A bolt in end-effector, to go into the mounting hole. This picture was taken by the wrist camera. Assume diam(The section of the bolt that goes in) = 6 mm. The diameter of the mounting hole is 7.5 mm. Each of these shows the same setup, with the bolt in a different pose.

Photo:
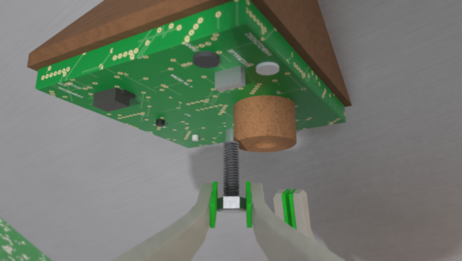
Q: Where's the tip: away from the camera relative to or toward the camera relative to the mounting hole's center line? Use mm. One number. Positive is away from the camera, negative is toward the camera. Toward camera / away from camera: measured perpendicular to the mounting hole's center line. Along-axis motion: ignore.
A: -7
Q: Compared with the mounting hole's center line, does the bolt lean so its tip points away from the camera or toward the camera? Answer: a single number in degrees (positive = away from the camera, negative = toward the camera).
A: 0
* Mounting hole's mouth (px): (265, 144)
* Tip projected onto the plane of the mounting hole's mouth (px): (231, 139)

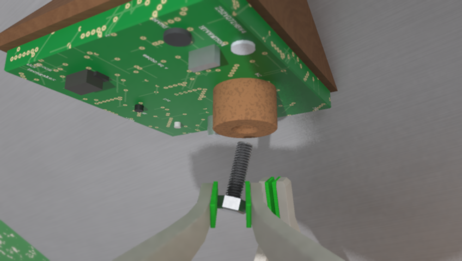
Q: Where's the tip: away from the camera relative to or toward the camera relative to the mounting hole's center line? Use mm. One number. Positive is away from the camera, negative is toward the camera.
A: 0
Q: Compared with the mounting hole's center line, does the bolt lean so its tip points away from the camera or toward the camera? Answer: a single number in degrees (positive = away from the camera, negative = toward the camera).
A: 0
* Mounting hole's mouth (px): (245, 129)
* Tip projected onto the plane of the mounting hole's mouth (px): (245, 129)

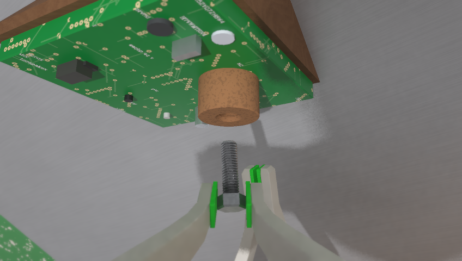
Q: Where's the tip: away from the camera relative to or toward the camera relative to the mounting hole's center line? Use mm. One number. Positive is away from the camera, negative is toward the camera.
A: -3
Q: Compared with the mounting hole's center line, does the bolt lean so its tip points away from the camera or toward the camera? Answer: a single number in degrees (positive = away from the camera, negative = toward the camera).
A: 7
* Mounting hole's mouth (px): (228, 117)
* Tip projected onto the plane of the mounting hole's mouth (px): (228, 115)

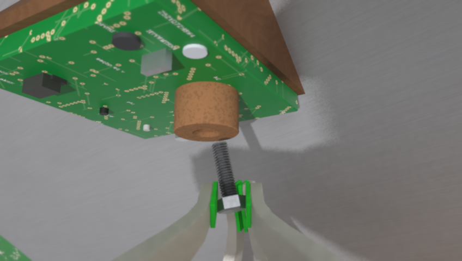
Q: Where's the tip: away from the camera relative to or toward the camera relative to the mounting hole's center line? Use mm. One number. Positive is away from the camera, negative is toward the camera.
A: 1
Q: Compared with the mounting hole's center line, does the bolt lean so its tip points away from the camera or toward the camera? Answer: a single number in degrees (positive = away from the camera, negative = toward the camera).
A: 2
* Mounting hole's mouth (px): (206, 133)
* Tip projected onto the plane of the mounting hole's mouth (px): (219, 134)

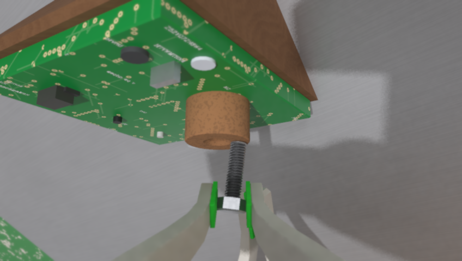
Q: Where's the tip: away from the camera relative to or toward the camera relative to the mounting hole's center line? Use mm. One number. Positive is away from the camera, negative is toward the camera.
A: -1
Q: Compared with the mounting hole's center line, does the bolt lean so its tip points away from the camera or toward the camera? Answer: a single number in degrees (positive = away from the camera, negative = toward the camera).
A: -1
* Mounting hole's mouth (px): (217, 142)
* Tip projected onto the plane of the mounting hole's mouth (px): (238, 141)
